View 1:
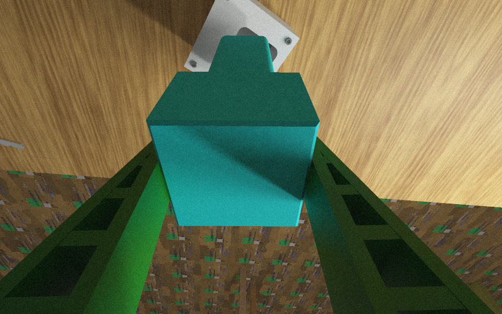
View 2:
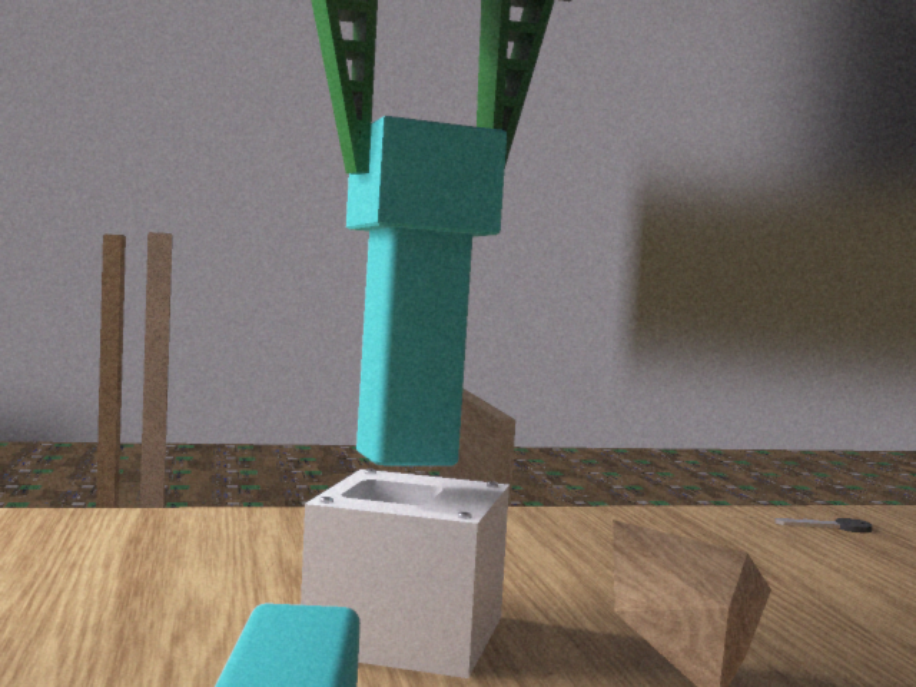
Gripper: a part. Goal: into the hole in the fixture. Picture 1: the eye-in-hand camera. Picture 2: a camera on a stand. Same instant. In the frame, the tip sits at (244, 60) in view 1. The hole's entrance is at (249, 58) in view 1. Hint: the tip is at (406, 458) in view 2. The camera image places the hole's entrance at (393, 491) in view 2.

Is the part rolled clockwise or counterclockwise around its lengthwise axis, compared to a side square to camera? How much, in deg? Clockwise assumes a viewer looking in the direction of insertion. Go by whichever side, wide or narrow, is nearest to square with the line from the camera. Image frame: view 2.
counterclockwise, 18°
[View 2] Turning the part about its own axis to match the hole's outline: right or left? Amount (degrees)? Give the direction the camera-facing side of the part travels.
left, 32°
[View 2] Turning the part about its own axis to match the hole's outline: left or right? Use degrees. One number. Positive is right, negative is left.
-32
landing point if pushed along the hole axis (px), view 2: (404, 492)
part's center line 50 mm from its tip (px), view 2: (414, 317)
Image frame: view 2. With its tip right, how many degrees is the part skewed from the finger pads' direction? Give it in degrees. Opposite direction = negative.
-2
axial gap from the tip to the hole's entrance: 12 mm
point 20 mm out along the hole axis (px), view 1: (249, 66)
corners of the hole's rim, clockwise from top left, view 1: (242, 23), (280, 51), (255, 87), (219, 64)
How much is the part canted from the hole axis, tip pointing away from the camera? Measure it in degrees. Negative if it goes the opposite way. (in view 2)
-2
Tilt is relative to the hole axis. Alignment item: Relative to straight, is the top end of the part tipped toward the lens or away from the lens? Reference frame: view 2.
The top end is tipped 2° away from the lens.
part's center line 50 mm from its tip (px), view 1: (242, 92)
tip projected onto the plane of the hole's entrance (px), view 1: (244, 55)
